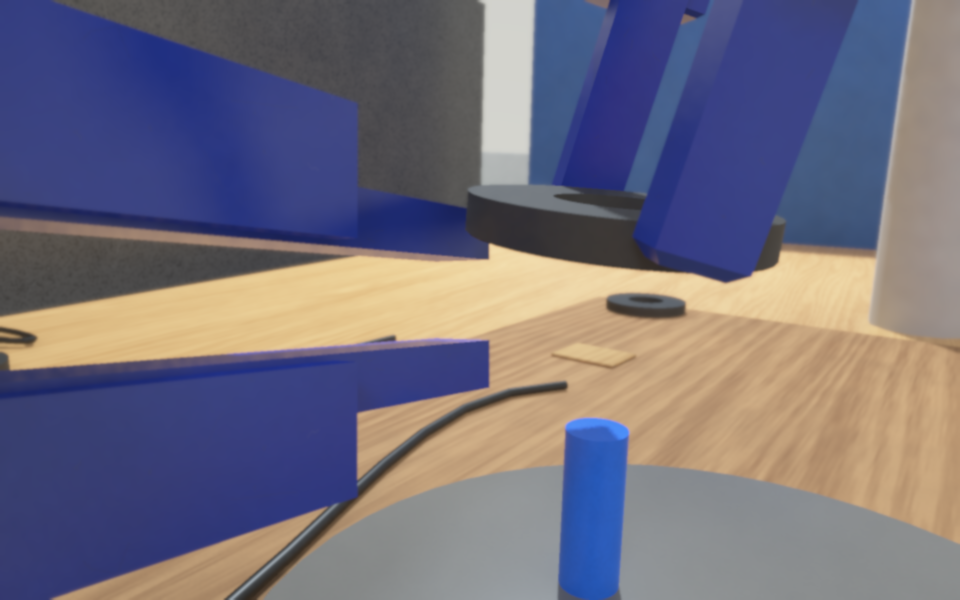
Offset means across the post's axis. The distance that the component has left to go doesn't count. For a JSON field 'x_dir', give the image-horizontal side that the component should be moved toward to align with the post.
left
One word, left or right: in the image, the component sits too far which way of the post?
right
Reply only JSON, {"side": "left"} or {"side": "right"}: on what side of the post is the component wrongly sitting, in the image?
{"side": "right"}
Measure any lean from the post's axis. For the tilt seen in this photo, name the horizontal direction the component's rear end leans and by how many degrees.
Right, 4°
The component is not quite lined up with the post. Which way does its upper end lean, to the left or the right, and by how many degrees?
To the right, 4°
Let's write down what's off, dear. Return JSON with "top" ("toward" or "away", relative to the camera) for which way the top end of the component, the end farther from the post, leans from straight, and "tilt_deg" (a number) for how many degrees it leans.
{"top": "toward", "tilt_deg": 2}
